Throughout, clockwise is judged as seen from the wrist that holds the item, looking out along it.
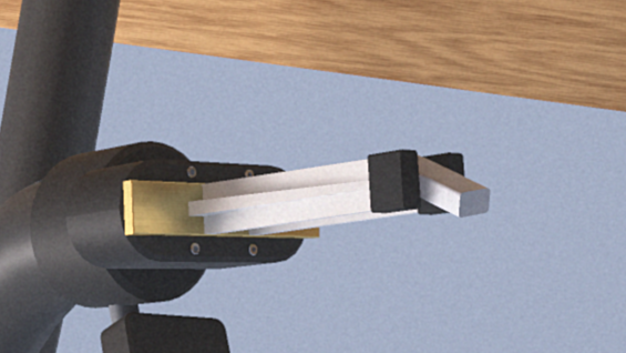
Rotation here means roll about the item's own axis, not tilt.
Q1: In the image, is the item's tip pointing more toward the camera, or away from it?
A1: Toward

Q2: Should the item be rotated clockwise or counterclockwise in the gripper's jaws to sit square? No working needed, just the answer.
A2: Counterclockwise

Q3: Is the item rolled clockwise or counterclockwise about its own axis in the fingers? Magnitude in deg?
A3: Clockwise, 13°
